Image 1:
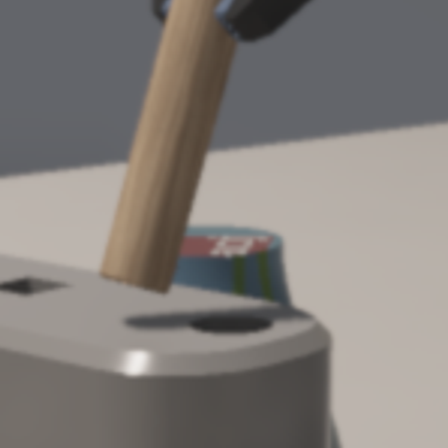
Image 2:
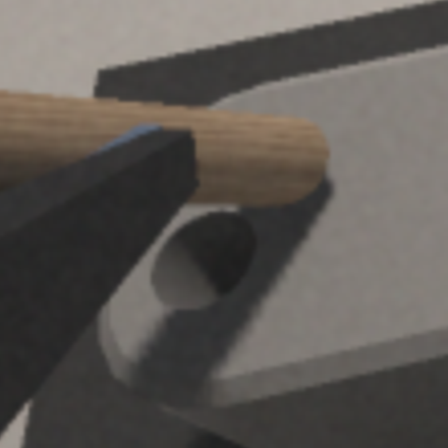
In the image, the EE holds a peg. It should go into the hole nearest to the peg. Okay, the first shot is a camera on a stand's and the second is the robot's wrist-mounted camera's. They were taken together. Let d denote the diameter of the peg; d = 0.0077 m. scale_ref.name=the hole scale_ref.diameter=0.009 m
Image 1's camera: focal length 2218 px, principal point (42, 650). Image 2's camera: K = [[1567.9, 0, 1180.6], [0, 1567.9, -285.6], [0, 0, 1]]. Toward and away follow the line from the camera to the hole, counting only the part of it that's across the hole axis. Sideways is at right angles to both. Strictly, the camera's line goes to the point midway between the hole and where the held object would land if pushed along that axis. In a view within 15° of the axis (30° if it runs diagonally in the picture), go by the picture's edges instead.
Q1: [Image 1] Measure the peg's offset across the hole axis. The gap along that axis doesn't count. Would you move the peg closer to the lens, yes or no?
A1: Yes
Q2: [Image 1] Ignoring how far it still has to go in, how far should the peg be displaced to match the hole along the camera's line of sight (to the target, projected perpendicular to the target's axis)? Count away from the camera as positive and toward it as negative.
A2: -1.5 mm
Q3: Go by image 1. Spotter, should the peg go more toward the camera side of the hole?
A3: Yes
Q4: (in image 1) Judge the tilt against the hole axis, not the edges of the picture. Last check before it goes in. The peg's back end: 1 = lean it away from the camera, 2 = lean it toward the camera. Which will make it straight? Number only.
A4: 2
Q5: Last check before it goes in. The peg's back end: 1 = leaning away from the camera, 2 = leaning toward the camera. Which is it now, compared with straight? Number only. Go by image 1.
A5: 1
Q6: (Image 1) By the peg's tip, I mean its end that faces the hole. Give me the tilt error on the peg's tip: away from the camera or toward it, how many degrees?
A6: Toward the camera, 12°
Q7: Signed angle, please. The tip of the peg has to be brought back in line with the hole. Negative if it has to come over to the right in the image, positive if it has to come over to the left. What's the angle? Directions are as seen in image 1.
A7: -16°
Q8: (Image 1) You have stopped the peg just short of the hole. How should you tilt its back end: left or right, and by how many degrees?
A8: Left, 16°
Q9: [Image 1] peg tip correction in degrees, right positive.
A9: 16
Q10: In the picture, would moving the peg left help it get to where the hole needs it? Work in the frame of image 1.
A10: No
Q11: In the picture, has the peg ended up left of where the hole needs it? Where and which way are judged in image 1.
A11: Yes
